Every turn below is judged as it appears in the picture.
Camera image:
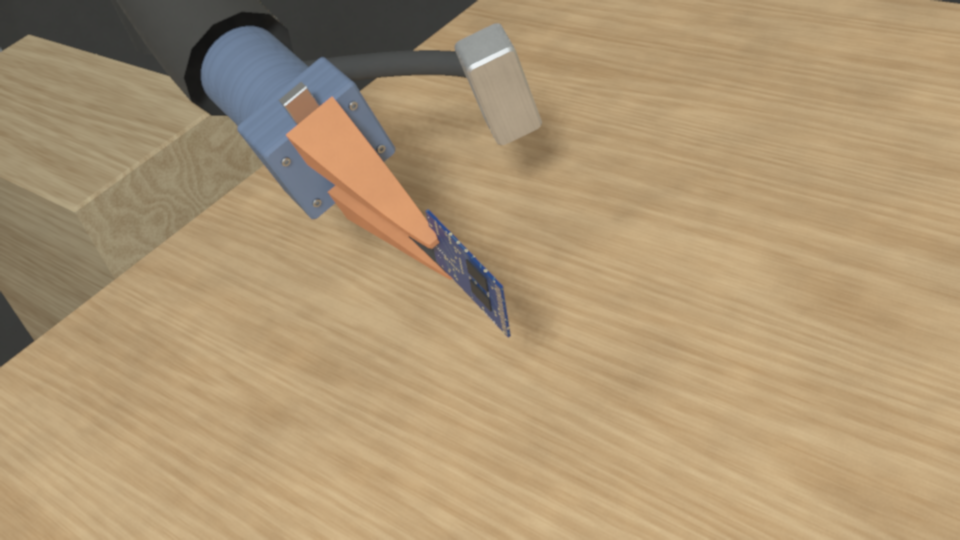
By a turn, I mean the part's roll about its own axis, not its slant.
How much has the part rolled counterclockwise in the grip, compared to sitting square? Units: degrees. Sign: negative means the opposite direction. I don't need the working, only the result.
-12

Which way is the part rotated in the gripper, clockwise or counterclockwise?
clockwise
